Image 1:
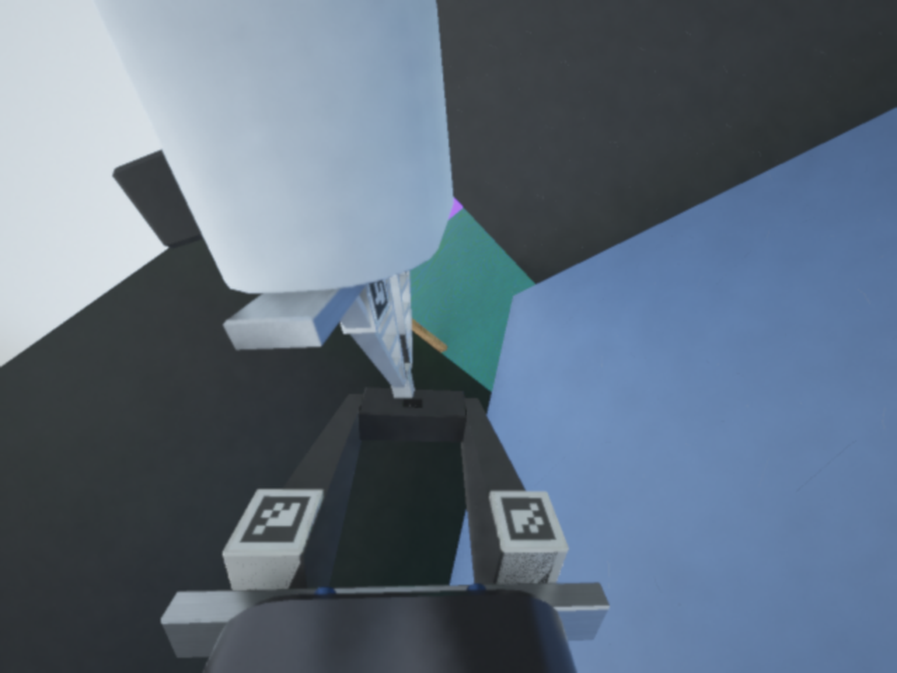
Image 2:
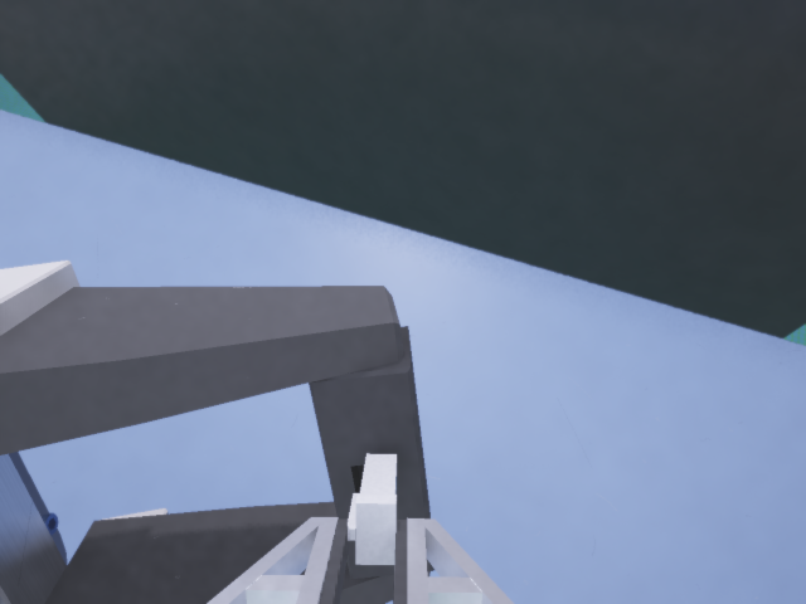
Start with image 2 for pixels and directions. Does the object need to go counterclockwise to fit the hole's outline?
Yes
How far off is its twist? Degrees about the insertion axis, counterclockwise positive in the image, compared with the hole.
-7
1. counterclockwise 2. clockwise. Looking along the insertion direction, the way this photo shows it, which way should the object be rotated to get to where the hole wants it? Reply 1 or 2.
1
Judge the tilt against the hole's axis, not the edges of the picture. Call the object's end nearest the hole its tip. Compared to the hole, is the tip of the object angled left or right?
Right.
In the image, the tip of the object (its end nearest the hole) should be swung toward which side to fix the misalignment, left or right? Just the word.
left
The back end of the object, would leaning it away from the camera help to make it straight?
Yes
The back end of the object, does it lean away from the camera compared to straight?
No
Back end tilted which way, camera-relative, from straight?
Toward the camera.
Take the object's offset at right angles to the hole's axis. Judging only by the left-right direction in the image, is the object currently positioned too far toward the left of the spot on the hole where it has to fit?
No
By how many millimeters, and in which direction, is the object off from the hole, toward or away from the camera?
4 mm toward the camera
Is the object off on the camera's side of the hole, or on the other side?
the camera's side
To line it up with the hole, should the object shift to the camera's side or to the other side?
the other side
